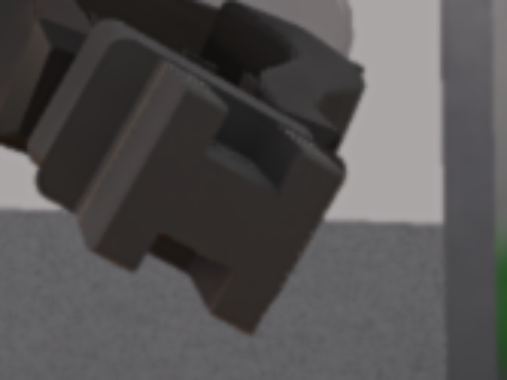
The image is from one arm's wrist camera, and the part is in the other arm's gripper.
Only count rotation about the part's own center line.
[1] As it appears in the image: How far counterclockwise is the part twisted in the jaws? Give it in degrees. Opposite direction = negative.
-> -8
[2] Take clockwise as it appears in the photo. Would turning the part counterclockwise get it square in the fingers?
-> yes
